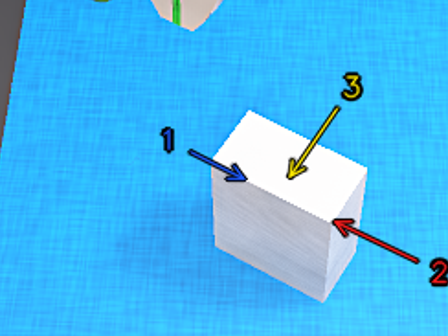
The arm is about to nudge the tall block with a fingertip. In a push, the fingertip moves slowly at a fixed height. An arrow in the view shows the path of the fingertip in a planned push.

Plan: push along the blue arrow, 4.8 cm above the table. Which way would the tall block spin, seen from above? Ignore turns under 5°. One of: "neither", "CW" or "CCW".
neither
